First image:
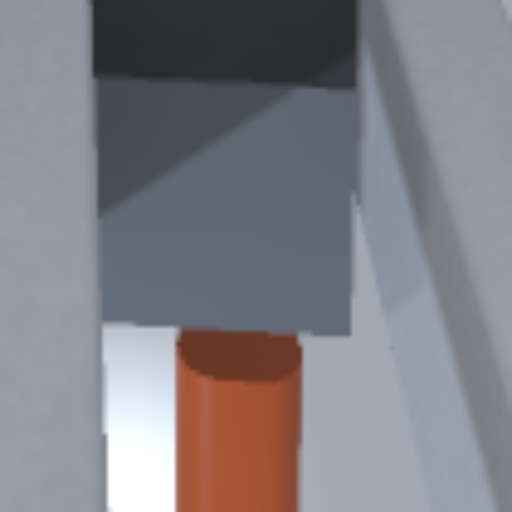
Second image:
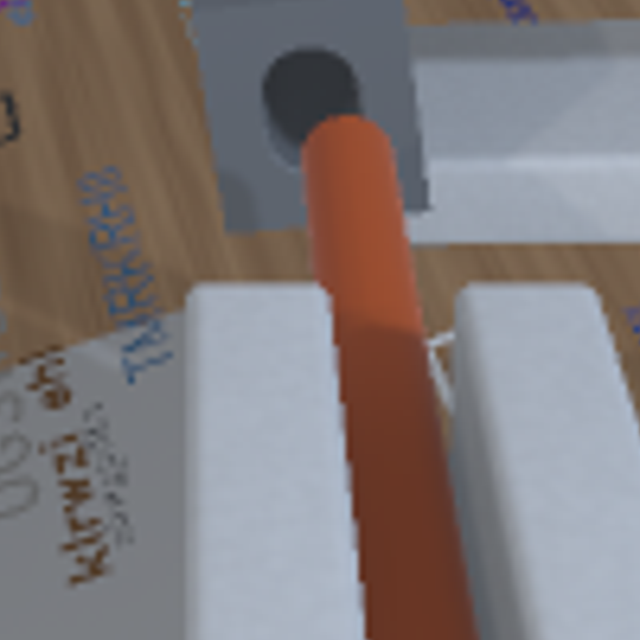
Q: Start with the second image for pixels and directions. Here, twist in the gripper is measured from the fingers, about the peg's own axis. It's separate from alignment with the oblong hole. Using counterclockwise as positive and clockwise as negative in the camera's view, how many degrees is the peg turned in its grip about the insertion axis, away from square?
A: +8.2°

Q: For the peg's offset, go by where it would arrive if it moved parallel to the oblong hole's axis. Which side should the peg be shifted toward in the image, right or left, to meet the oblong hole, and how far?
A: Left, 1.6 mm

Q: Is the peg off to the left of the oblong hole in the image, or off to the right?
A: It's off to the right.

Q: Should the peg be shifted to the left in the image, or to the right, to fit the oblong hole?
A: It should be shifted to the left.

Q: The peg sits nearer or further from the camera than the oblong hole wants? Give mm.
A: Further, 1.1 mm.
